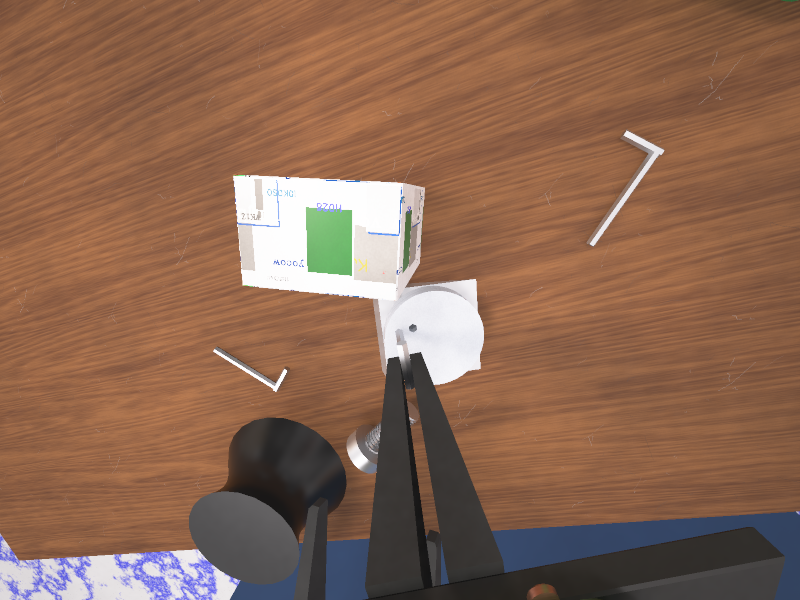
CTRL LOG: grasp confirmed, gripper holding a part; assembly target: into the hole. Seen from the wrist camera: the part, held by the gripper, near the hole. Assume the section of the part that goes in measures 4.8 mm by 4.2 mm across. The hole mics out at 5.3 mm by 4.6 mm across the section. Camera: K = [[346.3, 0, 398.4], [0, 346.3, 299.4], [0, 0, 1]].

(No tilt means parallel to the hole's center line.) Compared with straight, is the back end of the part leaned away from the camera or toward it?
Away from the camera
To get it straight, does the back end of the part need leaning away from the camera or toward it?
Toward the camera
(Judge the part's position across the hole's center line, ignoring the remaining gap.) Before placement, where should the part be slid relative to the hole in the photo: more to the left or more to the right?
It should be slid more to the right.
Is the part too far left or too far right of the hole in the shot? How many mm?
Left, 8 mm
